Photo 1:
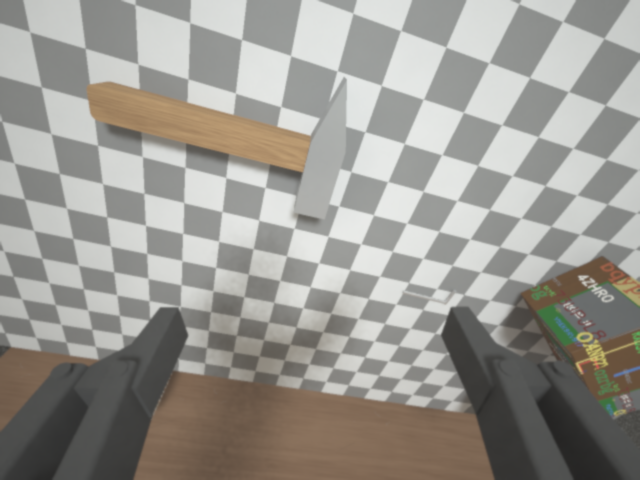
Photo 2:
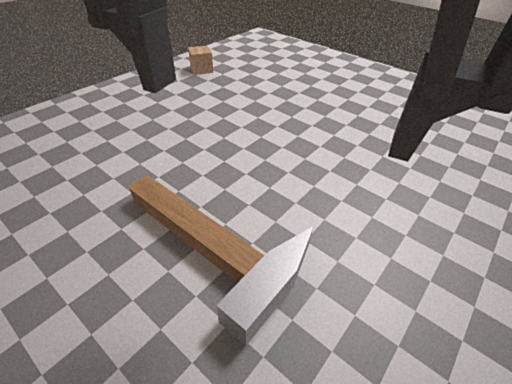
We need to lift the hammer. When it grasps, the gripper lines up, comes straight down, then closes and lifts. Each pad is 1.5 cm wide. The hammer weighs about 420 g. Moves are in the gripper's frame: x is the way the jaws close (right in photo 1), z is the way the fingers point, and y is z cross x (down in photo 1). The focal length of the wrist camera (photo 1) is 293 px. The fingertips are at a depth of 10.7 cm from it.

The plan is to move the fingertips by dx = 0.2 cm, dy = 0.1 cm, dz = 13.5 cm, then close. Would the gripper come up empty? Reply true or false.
false

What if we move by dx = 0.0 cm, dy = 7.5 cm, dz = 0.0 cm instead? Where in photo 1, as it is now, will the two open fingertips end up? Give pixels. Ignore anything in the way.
(220, 424) and (409, 423)

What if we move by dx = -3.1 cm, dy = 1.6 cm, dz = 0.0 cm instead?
(114, 350) and (357, 349)

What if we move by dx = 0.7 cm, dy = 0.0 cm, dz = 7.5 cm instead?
(244, 220) and (409, 220)

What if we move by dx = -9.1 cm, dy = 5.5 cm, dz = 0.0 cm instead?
(14, 404) and (222, 403)

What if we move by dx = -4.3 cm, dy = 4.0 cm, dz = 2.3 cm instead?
(134, 340) and (324, 340)

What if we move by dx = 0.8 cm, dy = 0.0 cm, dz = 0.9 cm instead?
(214, 304) and (457, 303)

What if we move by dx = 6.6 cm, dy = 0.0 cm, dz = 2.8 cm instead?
(358, 272) and (568, 272)

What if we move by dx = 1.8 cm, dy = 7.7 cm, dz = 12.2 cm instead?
(281, 271) and (392, 271)
